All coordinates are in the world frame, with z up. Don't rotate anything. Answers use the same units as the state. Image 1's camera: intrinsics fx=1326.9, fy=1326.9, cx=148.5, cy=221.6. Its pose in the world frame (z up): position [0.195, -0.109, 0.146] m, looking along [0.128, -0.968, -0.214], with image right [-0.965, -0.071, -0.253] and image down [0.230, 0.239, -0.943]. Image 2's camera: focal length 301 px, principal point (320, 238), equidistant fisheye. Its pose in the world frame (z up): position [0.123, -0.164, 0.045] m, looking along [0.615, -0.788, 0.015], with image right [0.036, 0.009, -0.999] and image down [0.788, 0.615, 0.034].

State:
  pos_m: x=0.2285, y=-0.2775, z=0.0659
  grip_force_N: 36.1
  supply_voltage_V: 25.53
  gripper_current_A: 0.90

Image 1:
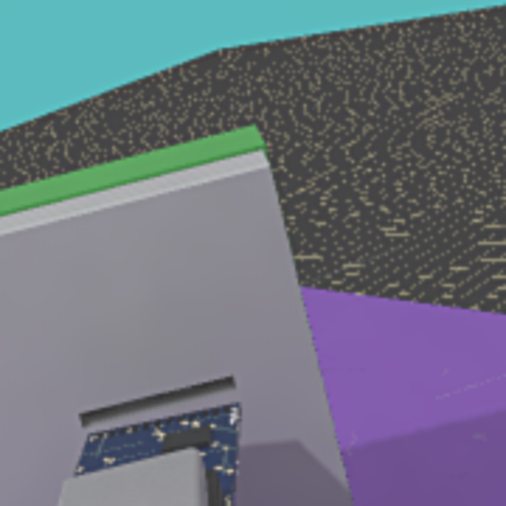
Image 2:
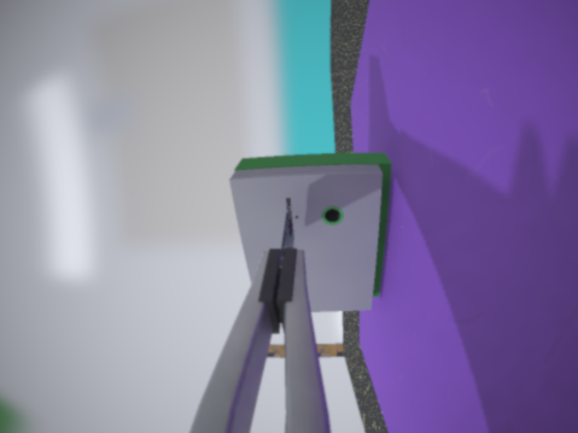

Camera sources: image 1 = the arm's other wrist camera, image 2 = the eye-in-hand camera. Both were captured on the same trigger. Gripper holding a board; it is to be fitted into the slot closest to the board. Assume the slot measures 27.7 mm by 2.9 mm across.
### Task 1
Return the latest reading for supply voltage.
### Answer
25.53 V
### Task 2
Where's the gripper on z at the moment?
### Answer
0.0659
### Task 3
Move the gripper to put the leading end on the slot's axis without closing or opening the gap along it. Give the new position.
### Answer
x=0.2293, y=-0.2774, z=0.0672
